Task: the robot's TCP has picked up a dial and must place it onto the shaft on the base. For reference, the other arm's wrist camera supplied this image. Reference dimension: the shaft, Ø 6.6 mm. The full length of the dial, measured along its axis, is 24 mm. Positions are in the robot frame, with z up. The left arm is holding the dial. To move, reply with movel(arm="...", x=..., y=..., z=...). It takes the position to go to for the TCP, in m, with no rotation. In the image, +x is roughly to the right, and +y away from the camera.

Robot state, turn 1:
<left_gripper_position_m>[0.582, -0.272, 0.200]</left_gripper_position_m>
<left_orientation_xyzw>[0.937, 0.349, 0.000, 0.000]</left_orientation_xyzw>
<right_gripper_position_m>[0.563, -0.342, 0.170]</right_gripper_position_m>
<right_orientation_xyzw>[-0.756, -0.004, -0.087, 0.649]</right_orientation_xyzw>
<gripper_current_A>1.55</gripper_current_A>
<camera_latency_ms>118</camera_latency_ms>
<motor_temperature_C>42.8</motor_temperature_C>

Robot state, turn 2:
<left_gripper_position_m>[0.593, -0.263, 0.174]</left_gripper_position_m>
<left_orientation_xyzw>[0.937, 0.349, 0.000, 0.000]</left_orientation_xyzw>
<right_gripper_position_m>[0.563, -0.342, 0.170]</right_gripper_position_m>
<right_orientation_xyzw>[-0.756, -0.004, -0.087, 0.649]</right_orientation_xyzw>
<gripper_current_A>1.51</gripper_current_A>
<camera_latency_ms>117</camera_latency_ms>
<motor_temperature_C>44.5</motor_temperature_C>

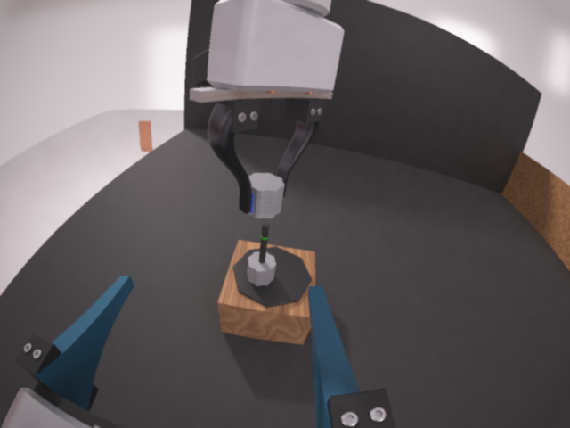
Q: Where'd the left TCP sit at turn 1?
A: [0.582, -0.272, 0.200]
